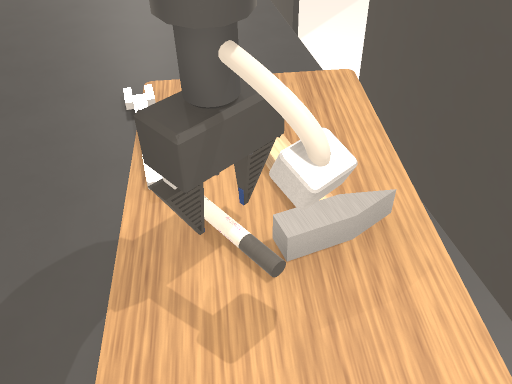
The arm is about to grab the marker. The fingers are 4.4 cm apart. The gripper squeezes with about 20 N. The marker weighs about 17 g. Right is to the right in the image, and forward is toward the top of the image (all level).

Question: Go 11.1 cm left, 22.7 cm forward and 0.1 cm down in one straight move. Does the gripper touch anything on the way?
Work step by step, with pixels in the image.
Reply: Path of the gripper's tip: (222, 216) to (141, 87)
Height above the table: 2.0 cm to 1.8 cm
Nothing is in the way.
Answer: No
